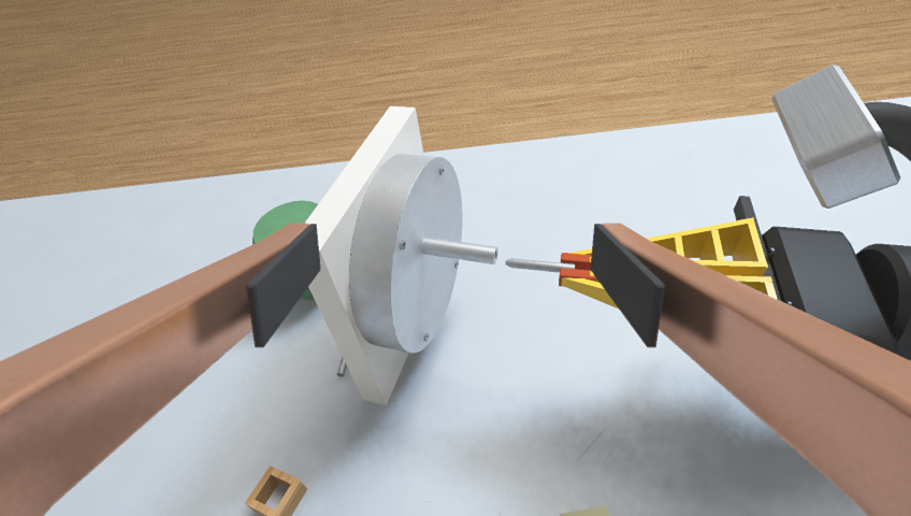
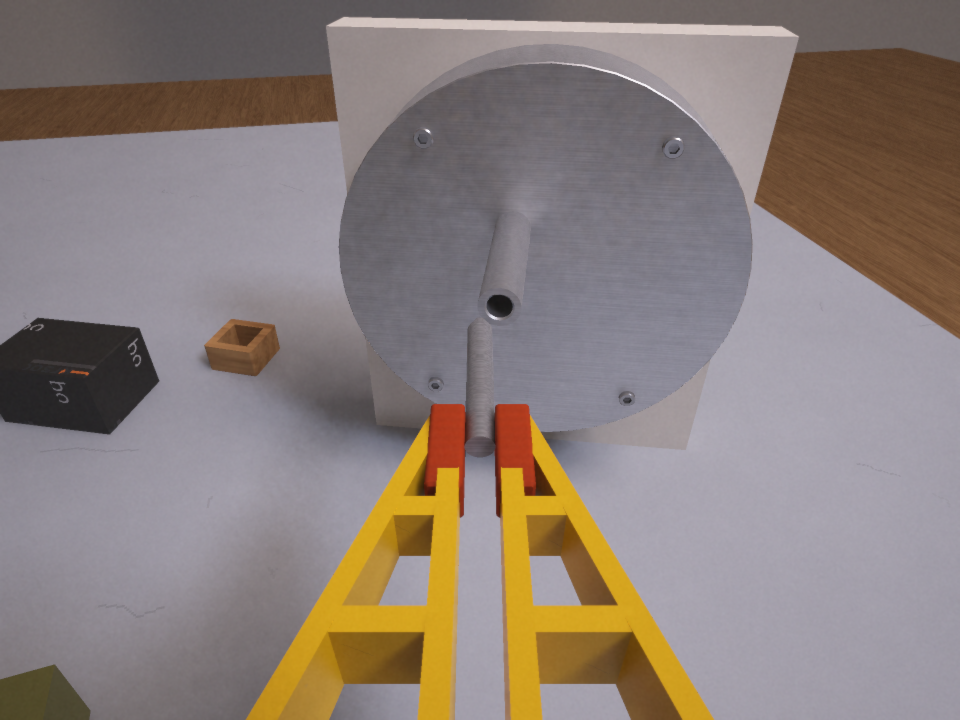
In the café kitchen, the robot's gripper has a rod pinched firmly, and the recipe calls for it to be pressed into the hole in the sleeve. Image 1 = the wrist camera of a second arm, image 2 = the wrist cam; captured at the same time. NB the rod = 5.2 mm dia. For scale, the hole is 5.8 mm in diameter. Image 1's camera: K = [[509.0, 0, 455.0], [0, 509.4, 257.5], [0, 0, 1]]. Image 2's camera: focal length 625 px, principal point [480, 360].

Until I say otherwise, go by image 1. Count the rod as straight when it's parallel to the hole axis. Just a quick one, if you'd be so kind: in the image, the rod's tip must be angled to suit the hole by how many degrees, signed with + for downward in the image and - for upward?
-3°
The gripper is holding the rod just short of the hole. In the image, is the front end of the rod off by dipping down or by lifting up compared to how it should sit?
down
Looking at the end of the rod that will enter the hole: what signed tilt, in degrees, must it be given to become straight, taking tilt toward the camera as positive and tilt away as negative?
-7°
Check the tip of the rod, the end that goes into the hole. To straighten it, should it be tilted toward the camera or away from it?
Away from it
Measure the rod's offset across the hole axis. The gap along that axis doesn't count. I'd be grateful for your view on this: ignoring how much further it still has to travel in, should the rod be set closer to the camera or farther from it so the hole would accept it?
farther
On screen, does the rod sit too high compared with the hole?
No
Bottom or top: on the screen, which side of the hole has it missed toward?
bottom
